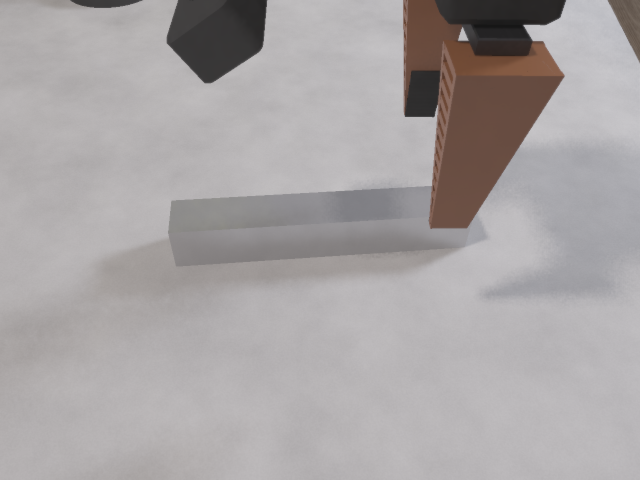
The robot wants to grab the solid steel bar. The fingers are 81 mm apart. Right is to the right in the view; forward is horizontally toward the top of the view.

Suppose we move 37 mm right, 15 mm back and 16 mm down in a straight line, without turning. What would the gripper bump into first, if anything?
Nothing
